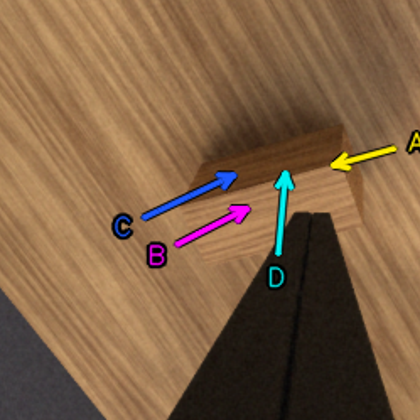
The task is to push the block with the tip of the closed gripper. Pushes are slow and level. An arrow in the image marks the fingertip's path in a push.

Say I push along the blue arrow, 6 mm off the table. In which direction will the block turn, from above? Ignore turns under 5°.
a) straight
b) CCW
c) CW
c
